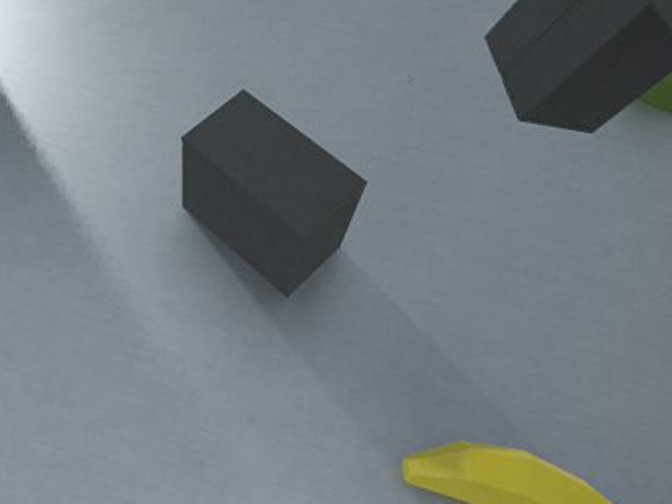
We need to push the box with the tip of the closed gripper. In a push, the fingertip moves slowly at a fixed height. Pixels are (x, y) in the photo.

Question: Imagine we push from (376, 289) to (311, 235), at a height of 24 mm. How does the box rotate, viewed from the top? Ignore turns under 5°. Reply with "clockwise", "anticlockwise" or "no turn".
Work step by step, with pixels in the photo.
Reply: In the photo, it goes mostly left.
The center of mass is at (265, 195).
The push's line passes through the center of mass.
Pushing left, through the center of mass, slides it with almost no turn.
Answer: no turn
